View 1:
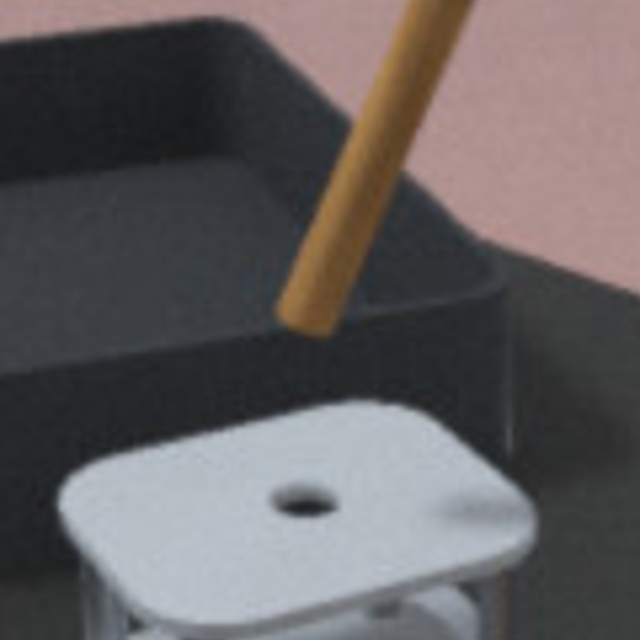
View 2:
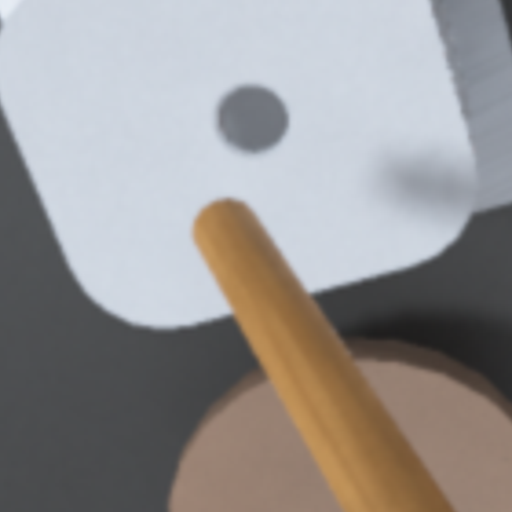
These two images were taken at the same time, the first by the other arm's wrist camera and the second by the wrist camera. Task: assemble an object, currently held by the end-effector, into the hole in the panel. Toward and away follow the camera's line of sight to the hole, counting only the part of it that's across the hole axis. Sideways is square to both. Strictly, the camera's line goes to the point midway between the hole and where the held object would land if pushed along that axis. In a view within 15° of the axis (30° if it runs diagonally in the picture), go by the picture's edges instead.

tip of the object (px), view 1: [304, 320]
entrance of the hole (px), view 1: [307, 498]
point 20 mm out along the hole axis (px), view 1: [302, 334]
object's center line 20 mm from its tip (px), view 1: [375, 154]
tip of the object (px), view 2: [225, 228]
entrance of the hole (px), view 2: [253, 121]
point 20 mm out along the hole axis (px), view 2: [229, 185]
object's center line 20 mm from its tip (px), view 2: [290, 335]
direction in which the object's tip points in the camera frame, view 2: [-0.39, -0.44, 0.81]
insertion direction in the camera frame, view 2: [-0.01, -0.39, 0.92]
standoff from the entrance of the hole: 23.1 mm
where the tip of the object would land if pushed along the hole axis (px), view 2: [253, 148]
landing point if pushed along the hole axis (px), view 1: [310, 512]
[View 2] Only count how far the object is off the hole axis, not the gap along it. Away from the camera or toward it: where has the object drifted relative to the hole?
Away from it
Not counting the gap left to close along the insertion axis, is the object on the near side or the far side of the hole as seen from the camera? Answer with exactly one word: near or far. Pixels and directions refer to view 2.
far
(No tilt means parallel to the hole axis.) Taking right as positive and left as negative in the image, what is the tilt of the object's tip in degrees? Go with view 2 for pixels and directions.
-22°
